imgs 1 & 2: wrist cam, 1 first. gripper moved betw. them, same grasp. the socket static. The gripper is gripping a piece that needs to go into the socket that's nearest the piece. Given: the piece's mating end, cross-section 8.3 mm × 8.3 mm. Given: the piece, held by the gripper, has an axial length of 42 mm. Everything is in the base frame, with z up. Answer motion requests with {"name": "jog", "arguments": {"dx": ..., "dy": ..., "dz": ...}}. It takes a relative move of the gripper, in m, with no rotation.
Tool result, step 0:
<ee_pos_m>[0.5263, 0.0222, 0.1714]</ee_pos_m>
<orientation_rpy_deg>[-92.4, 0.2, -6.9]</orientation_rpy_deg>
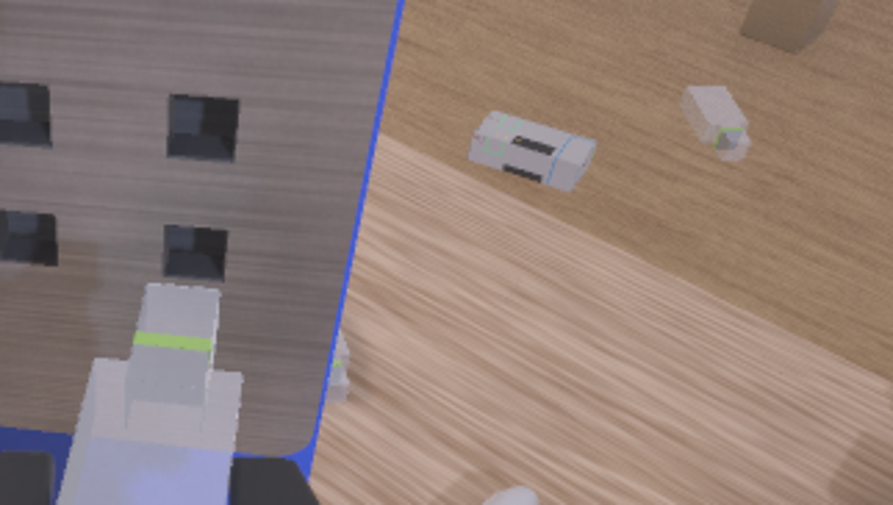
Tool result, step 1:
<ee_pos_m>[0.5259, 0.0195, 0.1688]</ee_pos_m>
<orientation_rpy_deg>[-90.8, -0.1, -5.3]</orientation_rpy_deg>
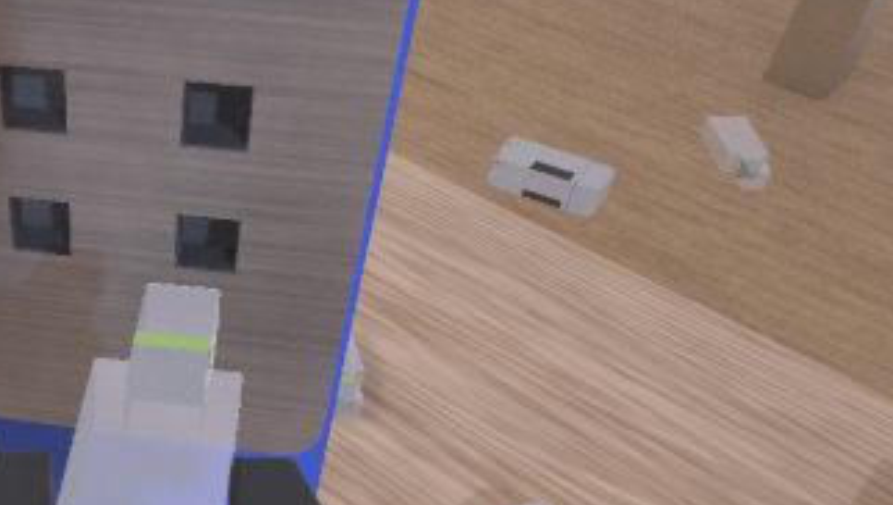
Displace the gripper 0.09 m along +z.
{"name": "jog", "arguments": {"dx": 0.0000, "dy": 0.0000, "dz": 0.0900}}
